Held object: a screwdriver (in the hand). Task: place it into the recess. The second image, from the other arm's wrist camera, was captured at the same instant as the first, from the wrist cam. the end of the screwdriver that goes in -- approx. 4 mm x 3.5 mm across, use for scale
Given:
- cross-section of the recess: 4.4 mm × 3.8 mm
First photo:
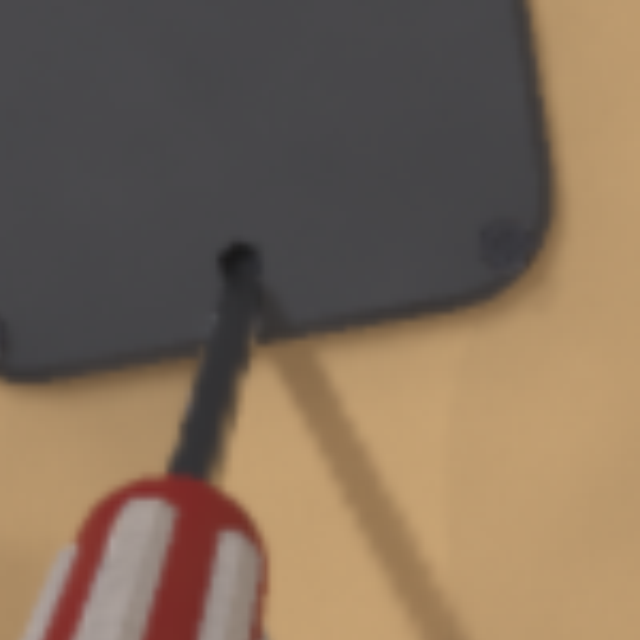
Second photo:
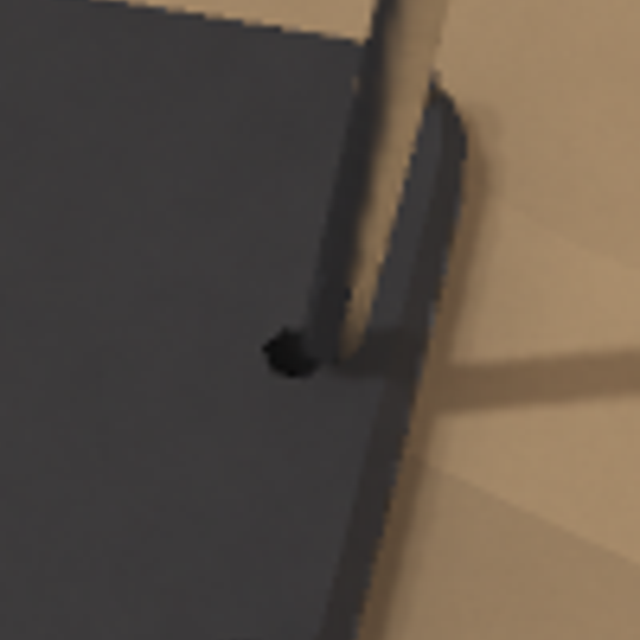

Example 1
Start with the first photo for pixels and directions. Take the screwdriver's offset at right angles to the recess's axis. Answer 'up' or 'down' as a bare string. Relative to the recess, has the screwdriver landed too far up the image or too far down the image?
down
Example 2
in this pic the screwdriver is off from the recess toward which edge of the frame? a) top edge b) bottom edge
b
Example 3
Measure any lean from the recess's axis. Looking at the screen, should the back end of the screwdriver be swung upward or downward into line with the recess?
upward
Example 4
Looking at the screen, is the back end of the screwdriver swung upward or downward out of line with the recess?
downward
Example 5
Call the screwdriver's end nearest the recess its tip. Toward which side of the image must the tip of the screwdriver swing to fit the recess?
Left
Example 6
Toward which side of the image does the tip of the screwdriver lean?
Right
